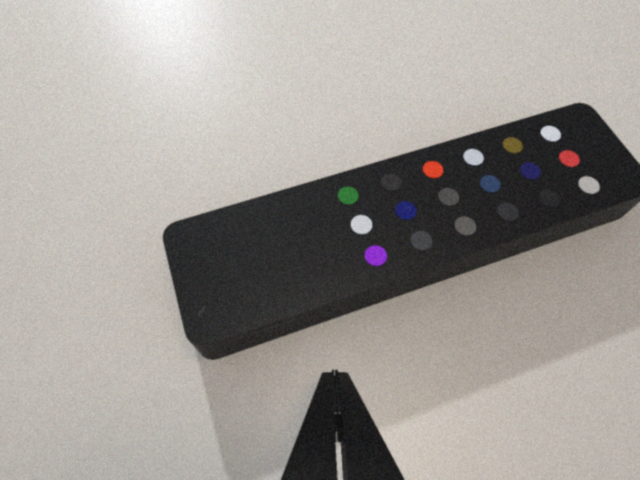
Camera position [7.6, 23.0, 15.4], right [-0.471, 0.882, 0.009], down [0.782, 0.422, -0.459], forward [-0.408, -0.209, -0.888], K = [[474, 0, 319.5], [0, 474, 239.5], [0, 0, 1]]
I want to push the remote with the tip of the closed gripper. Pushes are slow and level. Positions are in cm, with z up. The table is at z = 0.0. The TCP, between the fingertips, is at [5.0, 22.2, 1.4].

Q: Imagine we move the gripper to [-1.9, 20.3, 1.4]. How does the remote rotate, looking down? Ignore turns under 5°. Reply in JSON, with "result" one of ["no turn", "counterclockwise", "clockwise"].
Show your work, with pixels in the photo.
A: The push goes from [334, 382] to [376, 180].
In the photo, it goes mostly up.
The center of mass is at [411, 220]. Projected to the push's height, it's at [414, 213].
The push's line passes left of the center of mass.
Pushing up, left of the center of mass, turns it clockwise.
Answer: {"result": "clockwise"}
